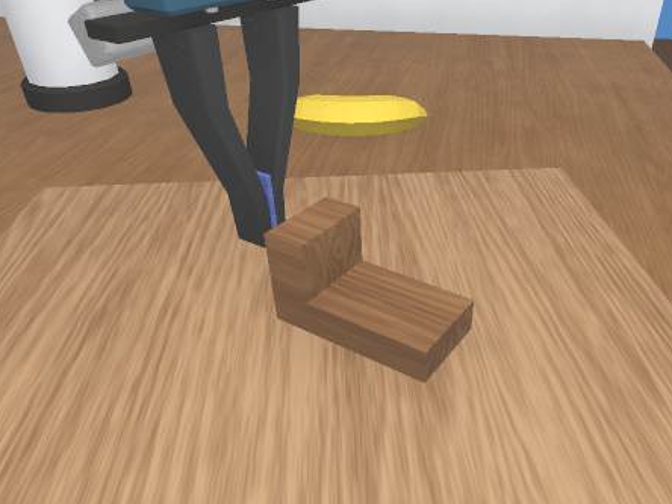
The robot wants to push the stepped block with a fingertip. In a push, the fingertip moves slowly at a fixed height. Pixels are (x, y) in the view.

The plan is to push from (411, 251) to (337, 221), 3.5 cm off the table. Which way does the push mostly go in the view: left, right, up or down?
left

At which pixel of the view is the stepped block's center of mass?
(355, 291)

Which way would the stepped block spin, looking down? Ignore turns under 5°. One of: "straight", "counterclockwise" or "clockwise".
counterclockwise
